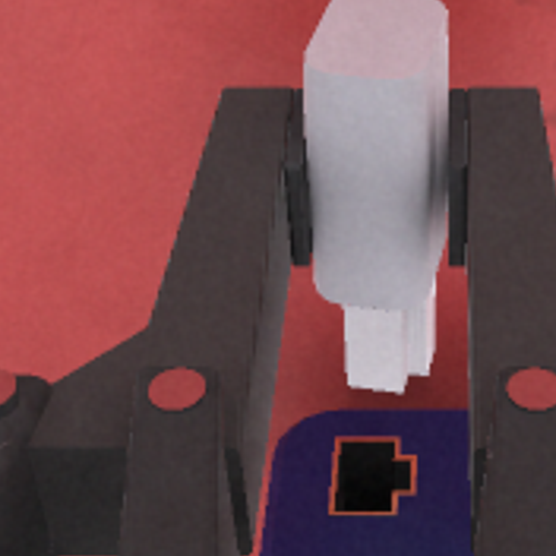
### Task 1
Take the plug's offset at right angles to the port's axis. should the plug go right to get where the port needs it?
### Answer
no
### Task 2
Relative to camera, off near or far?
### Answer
Far
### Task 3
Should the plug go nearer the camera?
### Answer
Yes
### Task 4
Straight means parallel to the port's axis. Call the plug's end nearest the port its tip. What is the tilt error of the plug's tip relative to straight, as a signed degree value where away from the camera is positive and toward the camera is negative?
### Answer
+2.1°
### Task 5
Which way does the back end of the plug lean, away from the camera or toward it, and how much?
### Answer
Toward the camera, 2.1 degrees.
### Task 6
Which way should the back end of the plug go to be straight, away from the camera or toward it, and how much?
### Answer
Away from the camera, 2.1 degrees.
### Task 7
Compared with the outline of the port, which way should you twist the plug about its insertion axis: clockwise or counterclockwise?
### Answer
Twist it counterclockwise.
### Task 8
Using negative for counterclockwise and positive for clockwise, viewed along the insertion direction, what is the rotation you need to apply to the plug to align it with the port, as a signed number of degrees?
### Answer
-10.3°
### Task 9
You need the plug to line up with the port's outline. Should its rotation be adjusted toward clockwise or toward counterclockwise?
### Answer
It should be adjusted toward counterclockwise.
